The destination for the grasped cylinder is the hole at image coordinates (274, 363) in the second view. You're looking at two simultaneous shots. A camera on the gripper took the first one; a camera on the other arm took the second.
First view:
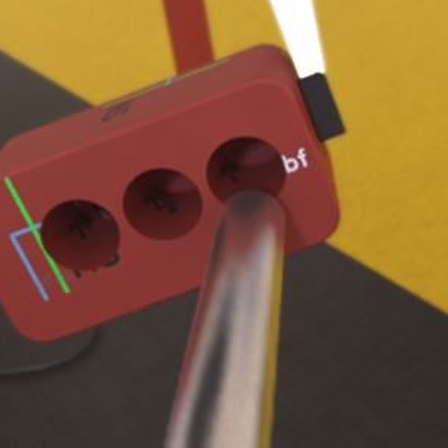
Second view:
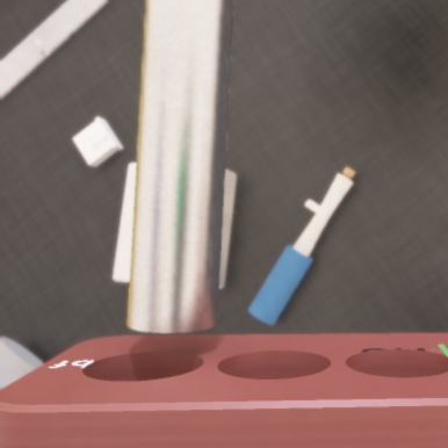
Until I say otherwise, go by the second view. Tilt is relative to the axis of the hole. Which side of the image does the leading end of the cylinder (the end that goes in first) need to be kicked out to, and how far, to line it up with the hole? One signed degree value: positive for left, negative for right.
-2°
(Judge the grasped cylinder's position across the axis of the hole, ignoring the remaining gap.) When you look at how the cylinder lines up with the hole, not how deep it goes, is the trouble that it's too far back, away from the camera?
Yes
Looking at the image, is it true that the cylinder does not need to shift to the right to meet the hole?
No
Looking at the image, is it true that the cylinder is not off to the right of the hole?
Yes
